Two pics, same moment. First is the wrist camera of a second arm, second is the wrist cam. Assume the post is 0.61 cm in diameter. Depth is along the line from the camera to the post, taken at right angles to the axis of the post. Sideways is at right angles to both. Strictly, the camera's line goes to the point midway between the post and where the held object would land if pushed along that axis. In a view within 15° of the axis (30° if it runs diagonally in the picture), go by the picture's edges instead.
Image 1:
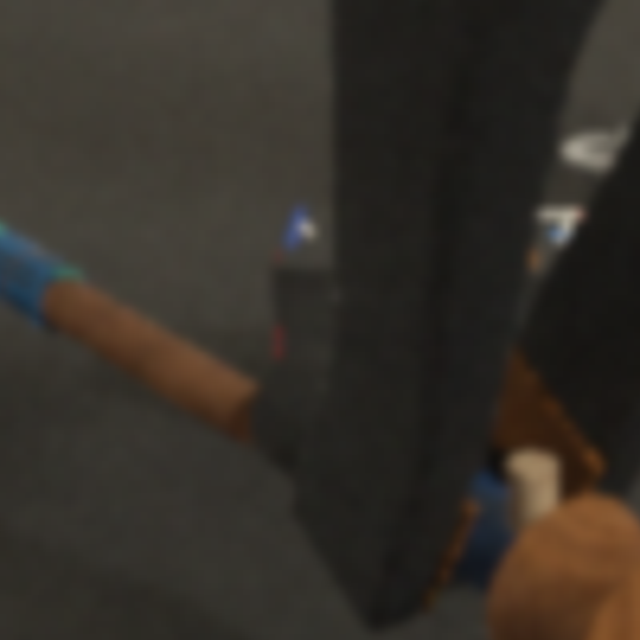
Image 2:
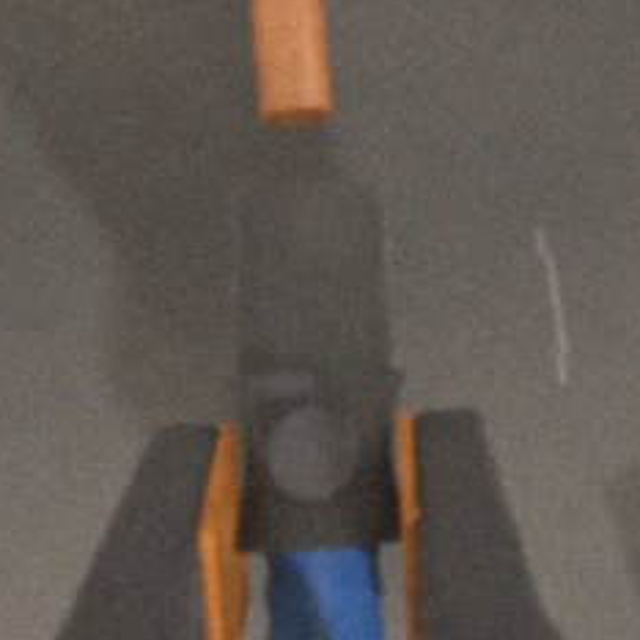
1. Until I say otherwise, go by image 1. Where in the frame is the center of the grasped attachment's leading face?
(300, 406)

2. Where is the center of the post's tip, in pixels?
(255, 418)

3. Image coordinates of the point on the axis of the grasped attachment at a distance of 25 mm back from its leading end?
(445, 506)

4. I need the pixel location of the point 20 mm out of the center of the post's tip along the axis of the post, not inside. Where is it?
(372, 490)

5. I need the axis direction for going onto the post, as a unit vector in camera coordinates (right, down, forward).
[-0.54, -0.23, 0.81]

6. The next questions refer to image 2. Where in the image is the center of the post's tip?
(297, 116)

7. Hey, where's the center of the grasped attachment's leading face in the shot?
(309, 191)

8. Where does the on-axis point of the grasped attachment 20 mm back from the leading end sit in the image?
(318, 443)

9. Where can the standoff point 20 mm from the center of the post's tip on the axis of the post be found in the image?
(319, 352)

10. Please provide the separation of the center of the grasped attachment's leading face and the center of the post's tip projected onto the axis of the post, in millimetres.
7.3

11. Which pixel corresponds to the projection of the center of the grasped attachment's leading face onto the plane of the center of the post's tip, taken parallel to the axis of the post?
(301, 104)

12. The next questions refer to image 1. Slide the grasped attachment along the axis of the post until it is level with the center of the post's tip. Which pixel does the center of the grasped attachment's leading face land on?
(258, 382)

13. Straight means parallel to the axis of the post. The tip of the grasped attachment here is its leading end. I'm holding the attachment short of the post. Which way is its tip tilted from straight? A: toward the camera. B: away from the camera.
B

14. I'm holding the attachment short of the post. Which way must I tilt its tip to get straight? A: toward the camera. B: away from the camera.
A

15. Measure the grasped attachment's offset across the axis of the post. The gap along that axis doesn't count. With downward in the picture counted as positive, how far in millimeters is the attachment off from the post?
-3.4 mm

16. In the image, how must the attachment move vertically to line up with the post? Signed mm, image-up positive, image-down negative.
-3.4 mm

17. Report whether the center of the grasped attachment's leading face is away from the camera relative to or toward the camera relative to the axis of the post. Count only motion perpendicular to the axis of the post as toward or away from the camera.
toward

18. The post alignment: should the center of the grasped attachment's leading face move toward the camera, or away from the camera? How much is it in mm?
2.1 mm away
